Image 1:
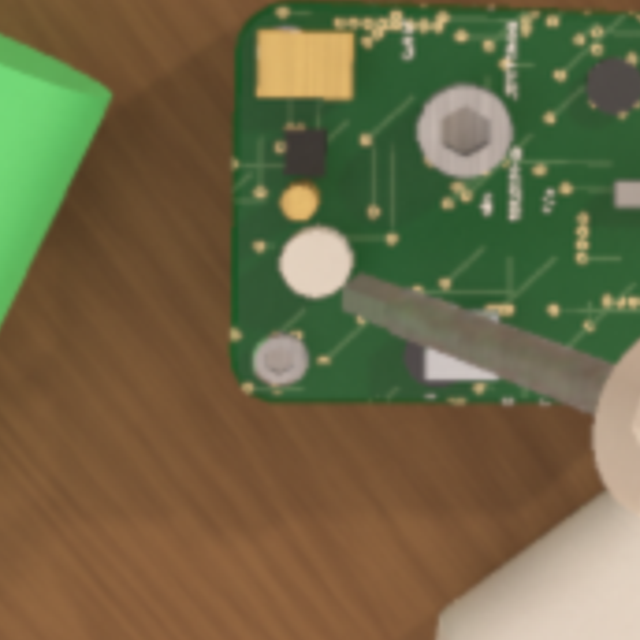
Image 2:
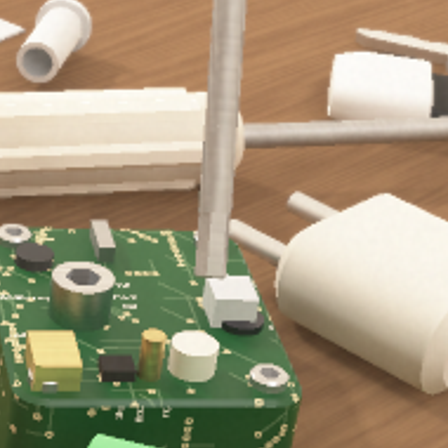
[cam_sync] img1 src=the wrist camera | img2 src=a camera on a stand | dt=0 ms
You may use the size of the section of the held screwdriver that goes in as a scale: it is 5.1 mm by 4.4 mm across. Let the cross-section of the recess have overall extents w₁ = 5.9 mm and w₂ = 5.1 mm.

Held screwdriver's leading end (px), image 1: (360, 295)
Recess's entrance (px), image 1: (465, 132)
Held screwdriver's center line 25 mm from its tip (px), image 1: (477, 340)
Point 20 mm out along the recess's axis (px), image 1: (469, 148)
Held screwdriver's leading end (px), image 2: (210, 278)
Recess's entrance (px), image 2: (83, 277)
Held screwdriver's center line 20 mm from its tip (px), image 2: (219, 147)
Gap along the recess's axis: 6.4 mm
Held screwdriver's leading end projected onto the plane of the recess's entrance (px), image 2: (204, 313)
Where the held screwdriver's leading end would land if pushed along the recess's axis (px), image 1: (361, 286)

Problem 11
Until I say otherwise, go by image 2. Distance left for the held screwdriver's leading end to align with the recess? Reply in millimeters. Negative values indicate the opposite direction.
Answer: 19.5

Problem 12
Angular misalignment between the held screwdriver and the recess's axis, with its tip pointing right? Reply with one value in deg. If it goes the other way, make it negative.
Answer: 4

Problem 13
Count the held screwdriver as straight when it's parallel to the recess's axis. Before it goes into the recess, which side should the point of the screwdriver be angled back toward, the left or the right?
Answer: It should be angled back toward the left.

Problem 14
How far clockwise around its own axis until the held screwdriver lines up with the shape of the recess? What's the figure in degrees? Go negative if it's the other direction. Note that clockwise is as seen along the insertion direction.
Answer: 3

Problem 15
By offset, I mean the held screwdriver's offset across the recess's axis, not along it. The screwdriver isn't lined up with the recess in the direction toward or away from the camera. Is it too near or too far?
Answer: Too near

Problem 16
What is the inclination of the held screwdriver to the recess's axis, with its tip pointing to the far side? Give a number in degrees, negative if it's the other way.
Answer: -28

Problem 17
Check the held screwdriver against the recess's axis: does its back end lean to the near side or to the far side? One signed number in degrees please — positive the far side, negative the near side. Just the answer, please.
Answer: 28

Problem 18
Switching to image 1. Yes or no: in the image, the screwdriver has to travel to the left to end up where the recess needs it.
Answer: No

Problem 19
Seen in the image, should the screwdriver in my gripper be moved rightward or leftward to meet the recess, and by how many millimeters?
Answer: Rightward, 11.6 mm
